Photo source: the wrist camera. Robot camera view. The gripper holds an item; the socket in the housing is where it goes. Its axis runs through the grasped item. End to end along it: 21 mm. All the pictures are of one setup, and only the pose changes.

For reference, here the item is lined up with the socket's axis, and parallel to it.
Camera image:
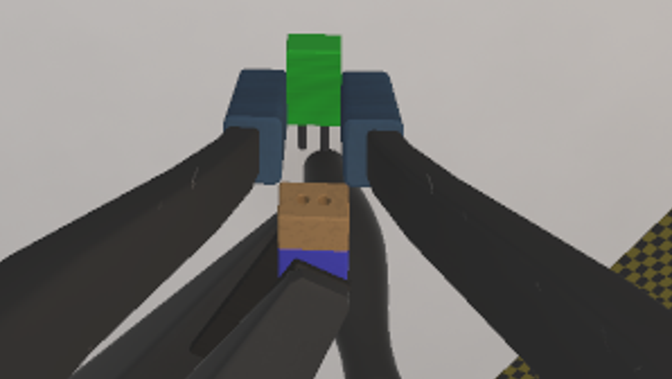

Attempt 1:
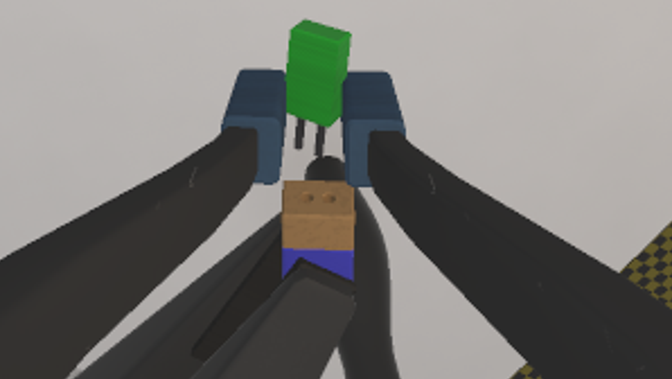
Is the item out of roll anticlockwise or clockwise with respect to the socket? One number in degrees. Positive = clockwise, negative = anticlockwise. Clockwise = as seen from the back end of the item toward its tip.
26
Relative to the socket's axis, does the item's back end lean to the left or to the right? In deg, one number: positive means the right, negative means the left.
5
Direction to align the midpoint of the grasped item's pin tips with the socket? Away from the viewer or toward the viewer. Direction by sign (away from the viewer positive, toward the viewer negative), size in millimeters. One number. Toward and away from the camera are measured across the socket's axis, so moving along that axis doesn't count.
0
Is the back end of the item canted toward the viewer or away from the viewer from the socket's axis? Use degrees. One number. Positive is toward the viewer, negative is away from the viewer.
-12

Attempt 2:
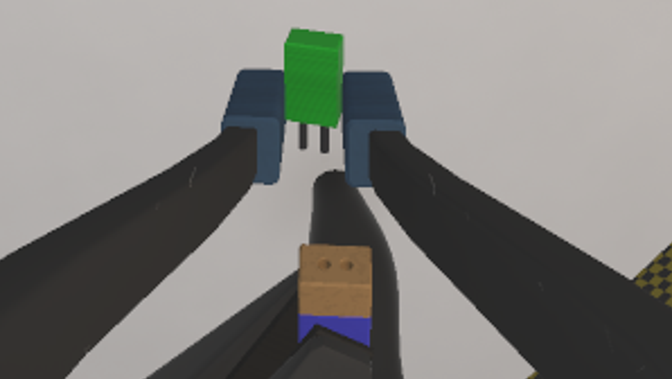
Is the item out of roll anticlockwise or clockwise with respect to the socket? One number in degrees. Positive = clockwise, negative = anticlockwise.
12
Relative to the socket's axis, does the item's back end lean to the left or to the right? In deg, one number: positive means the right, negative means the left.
0
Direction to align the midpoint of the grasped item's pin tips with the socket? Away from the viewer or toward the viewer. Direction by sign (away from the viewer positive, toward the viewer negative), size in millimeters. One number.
-8
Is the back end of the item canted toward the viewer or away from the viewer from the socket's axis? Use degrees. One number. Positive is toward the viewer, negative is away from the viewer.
-4

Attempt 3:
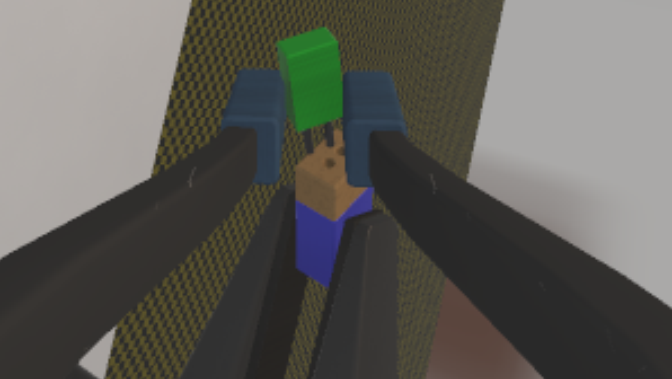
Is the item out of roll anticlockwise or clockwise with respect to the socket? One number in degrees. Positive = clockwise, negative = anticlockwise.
31
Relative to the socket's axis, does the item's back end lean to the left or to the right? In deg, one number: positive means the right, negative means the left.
-6
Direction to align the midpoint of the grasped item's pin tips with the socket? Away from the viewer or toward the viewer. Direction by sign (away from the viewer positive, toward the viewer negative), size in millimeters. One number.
3
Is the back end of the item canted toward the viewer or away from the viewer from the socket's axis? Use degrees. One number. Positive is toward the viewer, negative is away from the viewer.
-1

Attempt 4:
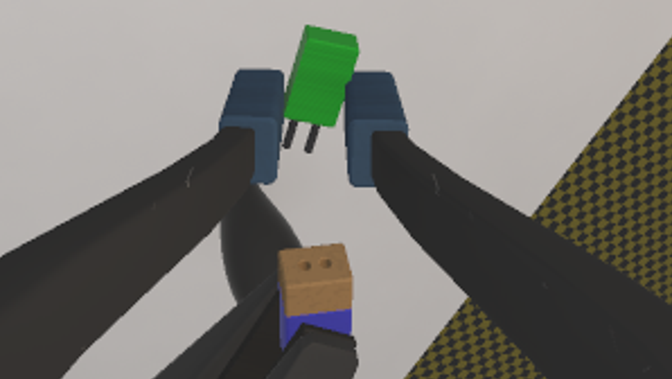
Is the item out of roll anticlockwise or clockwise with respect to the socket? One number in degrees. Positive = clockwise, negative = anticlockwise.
8
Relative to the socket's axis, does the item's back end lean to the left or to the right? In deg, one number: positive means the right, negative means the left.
15
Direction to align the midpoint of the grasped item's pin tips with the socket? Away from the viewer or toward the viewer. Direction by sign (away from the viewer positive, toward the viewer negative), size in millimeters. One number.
-1
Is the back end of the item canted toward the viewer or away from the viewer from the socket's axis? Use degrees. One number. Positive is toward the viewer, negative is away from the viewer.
-8

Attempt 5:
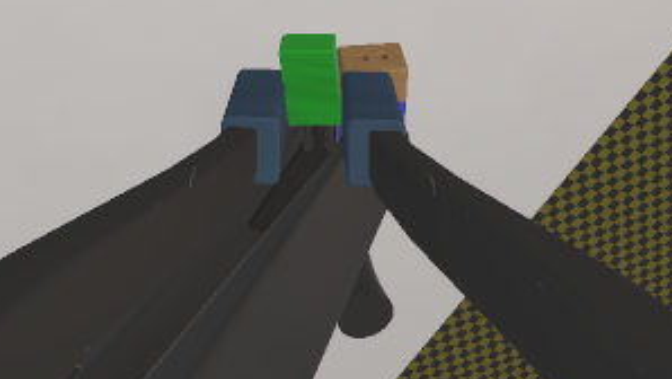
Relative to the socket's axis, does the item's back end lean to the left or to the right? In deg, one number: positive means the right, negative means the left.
-6
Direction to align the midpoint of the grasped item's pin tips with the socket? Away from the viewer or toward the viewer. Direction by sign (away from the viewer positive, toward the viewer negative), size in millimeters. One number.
24
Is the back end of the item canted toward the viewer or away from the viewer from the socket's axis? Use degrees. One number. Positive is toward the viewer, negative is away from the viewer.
0
